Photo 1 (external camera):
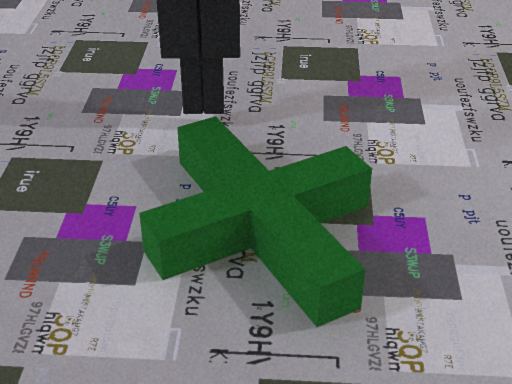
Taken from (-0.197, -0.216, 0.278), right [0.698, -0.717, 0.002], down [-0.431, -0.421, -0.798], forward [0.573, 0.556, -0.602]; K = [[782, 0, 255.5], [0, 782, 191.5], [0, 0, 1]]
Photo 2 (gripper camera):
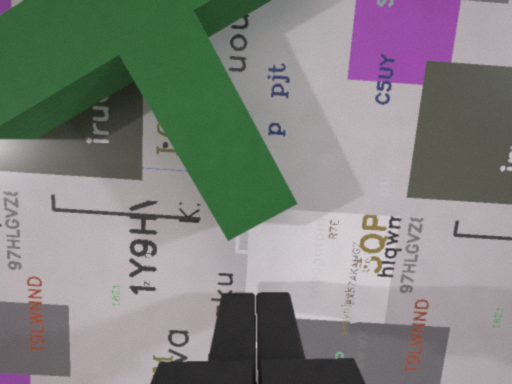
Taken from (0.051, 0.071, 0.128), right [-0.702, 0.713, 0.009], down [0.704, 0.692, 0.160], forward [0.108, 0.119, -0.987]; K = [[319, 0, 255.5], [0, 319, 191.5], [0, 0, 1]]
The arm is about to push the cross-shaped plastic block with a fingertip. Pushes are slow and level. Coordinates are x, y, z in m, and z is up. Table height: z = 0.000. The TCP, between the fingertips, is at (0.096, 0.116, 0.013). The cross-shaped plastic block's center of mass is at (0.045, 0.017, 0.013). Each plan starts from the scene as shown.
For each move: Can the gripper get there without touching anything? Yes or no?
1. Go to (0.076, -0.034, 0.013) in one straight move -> No
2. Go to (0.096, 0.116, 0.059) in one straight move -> Yes
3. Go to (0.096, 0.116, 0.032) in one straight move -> Yes
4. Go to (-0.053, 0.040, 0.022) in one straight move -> No
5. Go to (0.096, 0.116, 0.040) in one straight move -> Yes
